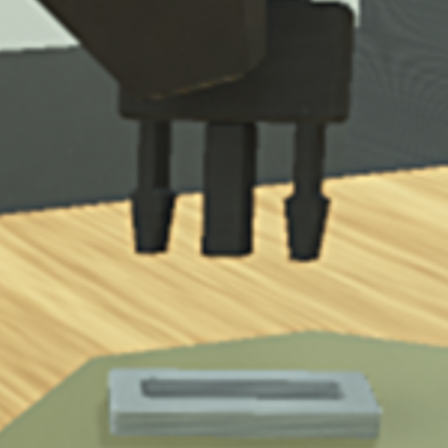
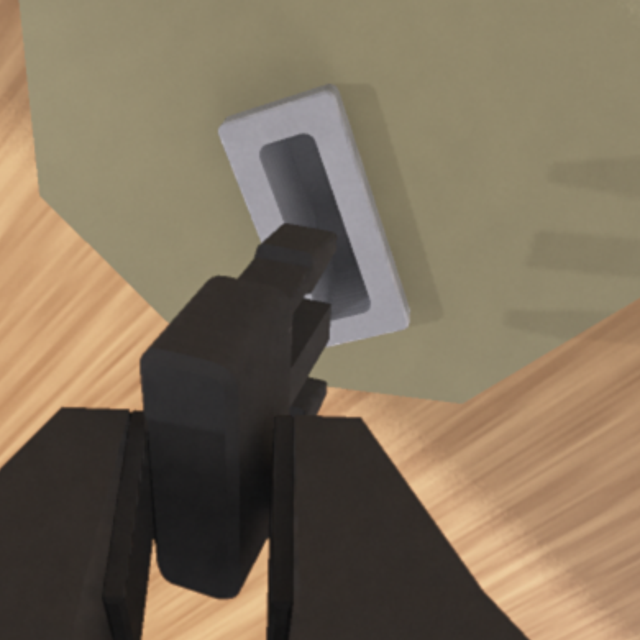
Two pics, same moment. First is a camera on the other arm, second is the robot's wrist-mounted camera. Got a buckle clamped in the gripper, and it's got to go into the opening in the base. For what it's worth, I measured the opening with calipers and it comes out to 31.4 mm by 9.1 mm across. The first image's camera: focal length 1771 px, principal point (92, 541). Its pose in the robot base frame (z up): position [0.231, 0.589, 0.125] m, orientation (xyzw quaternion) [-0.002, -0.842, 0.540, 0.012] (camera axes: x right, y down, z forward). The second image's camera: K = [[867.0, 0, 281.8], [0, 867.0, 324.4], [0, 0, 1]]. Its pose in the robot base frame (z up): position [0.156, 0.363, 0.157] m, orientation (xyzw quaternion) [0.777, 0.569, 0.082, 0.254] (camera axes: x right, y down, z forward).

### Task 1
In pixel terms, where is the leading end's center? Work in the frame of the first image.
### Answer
(226, 257)
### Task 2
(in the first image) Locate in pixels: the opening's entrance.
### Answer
(241, 389)
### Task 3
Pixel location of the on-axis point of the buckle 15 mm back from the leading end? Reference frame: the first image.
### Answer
(230, 154)
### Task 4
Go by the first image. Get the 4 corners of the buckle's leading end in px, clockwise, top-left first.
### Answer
(133, 254), (150, 251), (320, 259), (307, 262)
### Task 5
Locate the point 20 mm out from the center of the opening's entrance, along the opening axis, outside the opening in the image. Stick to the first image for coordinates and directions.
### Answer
(248, 263)
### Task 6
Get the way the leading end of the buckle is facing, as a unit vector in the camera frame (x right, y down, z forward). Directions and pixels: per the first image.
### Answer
[-0.02, 0.97, 0.22]
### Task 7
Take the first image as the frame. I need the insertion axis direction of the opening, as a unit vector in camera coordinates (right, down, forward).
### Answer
[-0.02, 0.91, 0.42]
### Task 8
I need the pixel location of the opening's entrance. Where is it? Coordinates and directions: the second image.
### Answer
(317, 232)
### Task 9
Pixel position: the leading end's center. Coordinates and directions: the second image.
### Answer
(305, 314)
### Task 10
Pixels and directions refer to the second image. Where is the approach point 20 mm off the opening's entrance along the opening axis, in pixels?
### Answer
(298, 290)
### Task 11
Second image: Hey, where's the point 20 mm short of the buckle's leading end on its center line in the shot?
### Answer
(249, 399)
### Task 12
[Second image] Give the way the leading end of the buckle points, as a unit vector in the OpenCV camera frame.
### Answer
[0.35, -0.52, 0.78]
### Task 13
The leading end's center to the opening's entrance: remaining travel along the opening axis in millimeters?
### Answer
21.0 mm
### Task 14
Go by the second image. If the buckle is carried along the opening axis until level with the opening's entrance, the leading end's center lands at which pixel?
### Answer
(323, 251)
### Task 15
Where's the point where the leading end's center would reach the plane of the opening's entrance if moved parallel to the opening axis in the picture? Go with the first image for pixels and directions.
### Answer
(220, 388)
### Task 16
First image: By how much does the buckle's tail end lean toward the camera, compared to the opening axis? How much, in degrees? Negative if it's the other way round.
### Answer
-11.9
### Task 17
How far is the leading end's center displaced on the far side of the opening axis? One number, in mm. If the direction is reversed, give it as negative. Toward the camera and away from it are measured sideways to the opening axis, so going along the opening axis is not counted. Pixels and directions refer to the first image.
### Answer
-0.3
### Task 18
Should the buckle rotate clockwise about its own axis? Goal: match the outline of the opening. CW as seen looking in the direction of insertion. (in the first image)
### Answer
no
